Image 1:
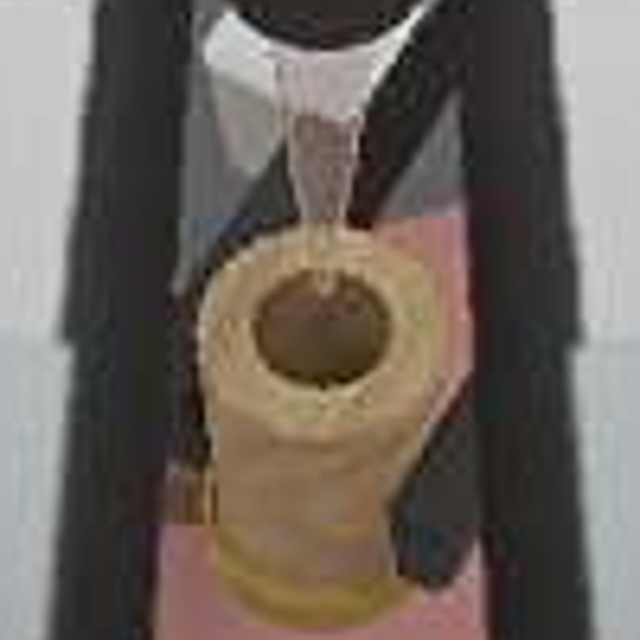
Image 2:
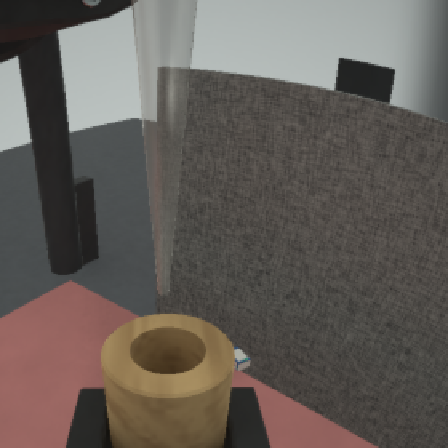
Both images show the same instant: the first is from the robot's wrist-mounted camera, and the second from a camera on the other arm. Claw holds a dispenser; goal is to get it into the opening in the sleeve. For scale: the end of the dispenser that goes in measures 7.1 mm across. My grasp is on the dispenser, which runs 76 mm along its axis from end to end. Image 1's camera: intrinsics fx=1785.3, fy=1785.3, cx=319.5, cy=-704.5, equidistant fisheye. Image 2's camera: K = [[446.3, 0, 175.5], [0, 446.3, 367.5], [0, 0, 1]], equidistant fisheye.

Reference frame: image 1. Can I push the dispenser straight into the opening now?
Yes. It's lined up and straight, so guide it straight in.
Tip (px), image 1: [322, 289]
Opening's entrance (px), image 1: [322, 327]
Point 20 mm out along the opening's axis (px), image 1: [322, 201]
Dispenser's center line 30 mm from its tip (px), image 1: [323, 62]
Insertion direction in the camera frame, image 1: [0.00, 0.86, 0.51]
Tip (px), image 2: [163, 292]
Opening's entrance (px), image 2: [167, 349]
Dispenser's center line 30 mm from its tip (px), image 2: [164, 54]
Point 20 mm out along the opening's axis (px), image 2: [168, 215]
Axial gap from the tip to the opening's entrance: 0.009 m
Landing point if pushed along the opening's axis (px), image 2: [163, 345]
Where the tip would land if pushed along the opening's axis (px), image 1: [322, 339]
